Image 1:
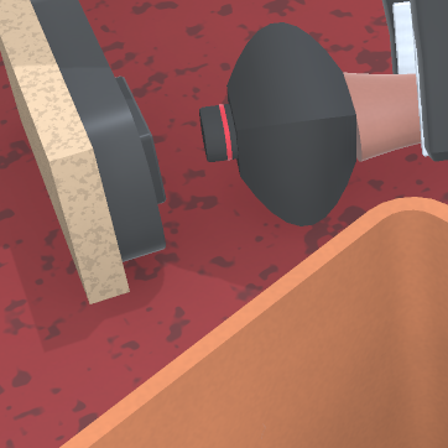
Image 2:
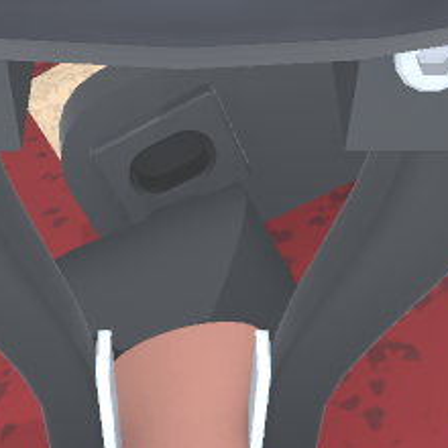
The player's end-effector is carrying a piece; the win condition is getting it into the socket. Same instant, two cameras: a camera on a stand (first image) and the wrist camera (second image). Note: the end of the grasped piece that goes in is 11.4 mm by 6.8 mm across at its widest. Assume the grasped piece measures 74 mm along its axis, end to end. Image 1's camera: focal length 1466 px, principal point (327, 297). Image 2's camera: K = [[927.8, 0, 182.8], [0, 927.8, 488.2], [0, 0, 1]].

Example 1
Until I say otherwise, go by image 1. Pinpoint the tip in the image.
(203, 135)
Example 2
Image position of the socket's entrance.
(145, 138)
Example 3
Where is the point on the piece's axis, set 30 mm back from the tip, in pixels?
(370, 113)
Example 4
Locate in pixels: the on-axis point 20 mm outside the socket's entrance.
(253, 105)
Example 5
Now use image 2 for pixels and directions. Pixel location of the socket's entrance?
(172, 165)
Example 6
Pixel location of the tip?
(183, 218)
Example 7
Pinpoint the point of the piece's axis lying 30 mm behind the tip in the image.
(183, 383)
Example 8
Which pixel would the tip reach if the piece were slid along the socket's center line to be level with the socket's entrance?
(174, 181)
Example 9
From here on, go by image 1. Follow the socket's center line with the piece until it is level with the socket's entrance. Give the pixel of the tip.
(148, 151)
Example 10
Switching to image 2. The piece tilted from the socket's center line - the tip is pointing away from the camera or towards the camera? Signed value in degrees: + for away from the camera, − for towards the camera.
-6
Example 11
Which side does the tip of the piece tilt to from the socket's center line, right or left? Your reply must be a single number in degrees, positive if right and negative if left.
9
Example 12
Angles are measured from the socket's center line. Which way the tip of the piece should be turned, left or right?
It should be turned to the left.
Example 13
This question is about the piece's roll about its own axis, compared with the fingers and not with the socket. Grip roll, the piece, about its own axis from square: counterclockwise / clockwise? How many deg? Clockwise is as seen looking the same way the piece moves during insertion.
Counterclockwise, 27°
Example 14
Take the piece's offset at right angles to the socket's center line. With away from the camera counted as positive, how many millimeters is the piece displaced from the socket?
2.5 mm
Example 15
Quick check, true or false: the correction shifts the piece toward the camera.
True
